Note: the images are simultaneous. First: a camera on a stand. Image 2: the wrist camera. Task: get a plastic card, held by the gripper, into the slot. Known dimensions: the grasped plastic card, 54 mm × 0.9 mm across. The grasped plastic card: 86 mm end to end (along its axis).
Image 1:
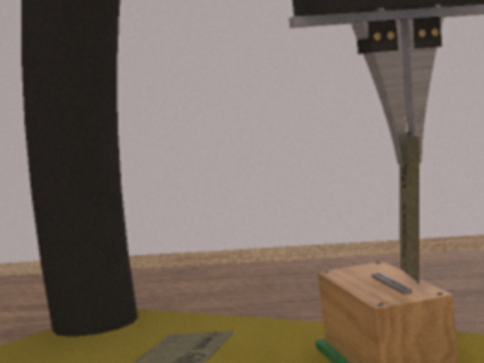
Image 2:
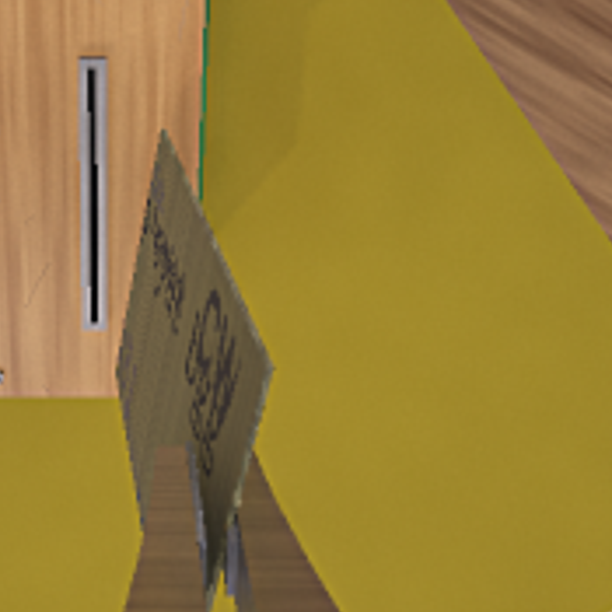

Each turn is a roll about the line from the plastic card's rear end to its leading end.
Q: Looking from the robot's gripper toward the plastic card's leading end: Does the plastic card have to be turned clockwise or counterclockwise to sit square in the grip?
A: counterclockwise

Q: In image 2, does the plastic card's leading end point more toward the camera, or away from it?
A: away

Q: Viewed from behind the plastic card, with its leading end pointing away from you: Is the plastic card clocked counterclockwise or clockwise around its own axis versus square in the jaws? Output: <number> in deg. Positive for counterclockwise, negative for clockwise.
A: -9
